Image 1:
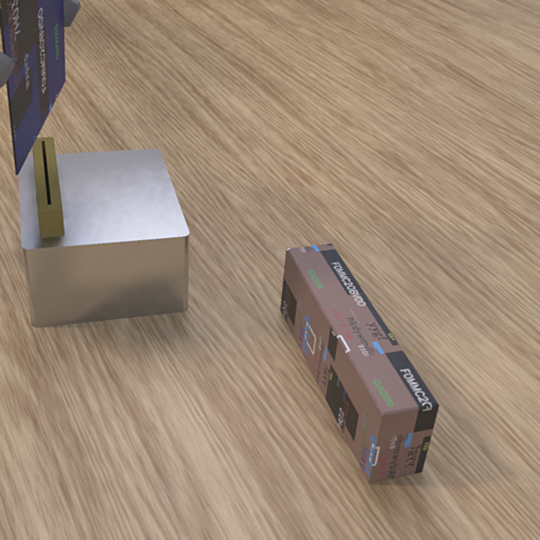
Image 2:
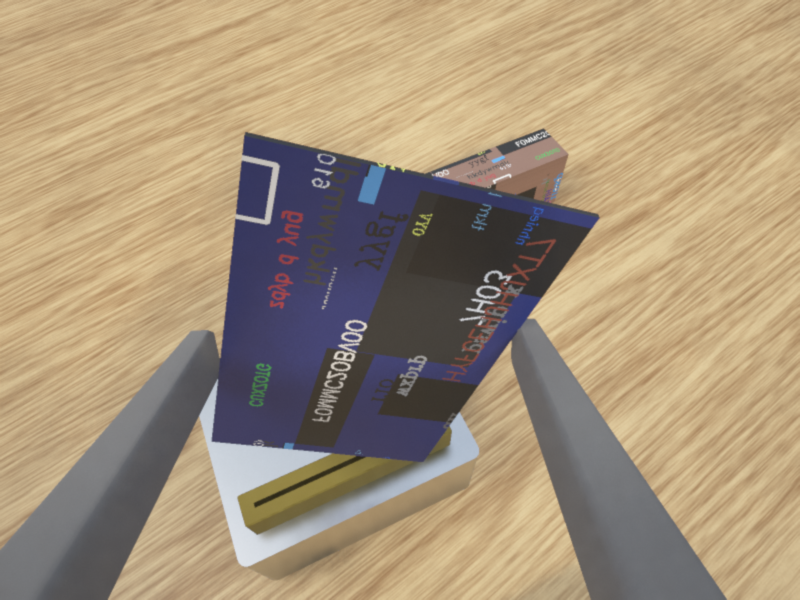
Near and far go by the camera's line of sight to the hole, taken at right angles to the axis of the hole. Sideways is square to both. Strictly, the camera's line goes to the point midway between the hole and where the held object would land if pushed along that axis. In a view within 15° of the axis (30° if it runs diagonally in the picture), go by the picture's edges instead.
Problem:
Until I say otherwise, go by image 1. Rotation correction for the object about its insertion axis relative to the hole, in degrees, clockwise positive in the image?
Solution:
-23.1

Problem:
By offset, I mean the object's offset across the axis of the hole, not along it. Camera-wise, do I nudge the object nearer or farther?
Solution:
nearer

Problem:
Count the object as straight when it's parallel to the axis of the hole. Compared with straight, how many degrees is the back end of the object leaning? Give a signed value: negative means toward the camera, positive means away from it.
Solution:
-21.2°

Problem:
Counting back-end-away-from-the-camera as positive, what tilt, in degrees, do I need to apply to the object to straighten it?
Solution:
21.2 degrees
